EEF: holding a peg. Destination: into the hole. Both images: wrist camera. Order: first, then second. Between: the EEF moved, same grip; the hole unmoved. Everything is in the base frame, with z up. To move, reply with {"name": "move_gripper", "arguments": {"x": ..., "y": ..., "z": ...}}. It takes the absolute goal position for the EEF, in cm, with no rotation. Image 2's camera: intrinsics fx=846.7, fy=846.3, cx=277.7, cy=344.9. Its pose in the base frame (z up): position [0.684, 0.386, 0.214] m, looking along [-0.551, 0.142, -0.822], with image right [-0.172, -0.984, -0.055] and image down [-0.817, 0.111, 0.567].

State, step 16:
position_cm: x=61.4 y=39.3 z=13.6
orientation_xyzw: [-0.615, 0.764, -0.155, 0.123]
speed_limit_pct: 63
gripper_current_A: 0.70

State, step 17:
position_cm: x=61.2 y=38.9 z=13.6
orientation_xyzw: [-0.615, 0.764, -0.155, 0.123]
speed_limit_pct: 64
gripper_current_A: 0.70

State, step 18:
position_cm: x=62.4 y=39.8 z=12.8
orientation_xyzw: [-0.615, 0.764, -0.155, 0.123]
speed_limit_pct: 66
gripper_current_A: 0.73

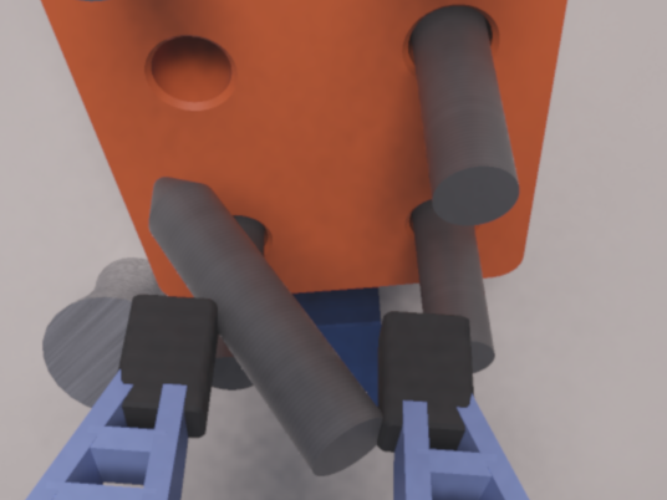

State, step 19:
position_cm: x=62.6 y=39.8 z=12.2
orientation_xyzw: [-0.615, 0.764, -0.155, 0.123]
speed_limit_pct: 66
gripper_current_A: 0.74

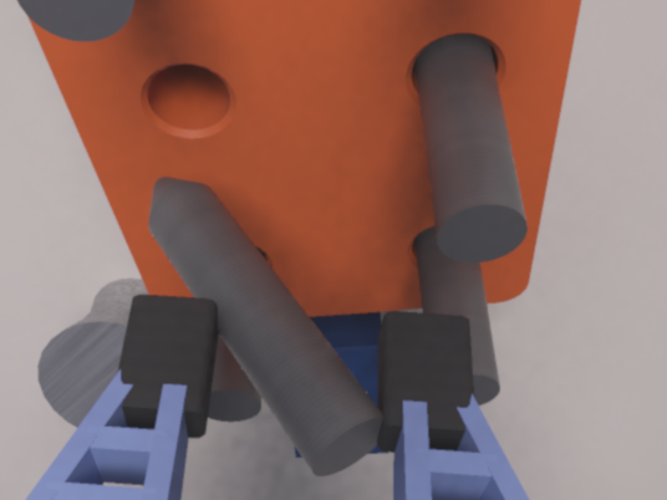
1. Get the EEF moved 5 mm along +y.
{"name": "move_gripper", "arguments": {"x": 62.6, "y": 40.3, "z": 12.2}}
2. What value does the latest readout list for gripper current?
0.74 A
